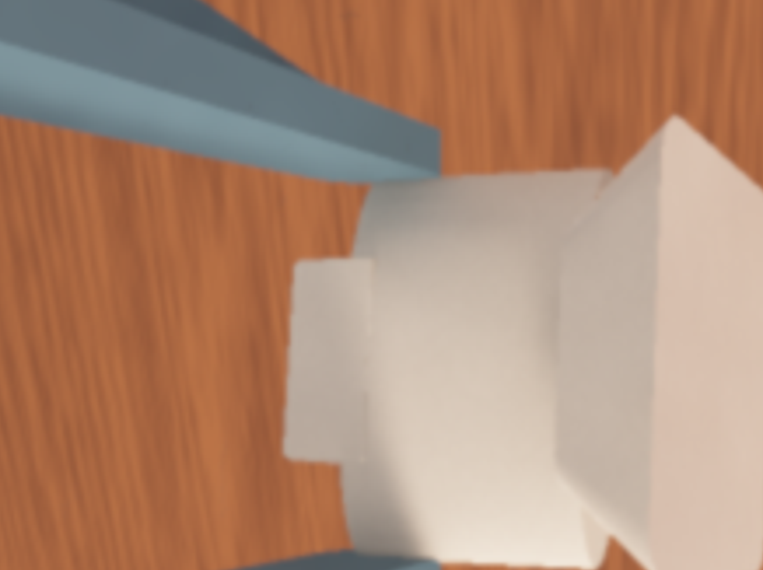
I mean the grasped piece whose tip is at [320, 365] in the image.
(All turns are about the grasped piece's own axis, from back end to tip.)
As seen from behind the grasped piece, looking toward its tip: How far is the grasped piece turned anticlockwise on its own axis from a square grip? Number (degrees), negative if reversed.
-6
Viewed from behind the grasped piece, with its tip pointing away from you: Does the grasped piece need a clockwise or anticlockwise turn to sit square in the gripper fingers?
Anticlockwise
